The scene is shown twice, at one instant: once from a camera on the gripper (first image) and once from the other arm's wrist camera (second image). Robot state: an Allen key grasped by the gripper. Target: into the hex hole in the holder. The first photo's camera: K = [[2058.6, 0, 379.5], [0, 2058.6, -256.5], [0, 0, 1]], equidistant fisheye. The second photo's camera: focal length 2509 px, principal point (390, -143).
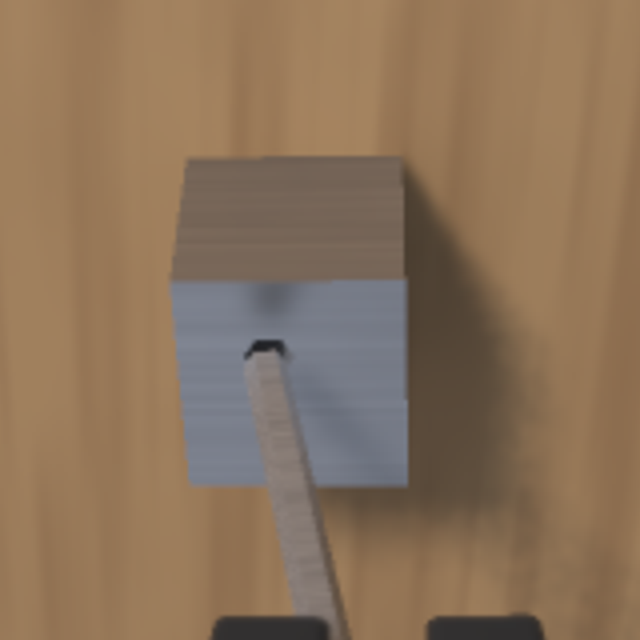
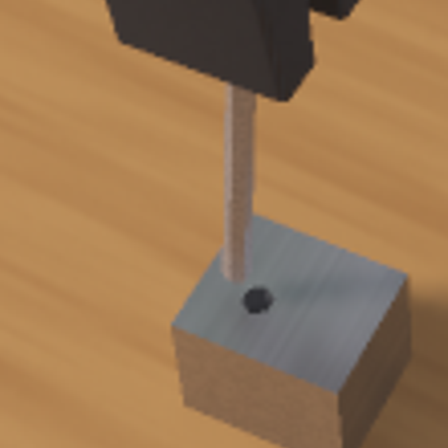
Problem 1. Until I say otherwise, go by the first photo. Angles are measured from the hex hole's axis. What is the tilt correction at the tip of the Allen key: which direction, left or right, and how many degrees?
Right, 10.2°

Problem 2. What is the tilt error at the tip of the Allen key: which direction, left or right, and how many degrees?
Left, 10.2°

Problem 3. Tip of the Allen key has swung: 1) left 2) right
1

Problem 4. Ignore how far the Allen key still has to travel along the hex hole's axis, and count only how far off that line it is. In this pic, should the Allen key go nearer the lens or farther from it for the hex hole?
Farther
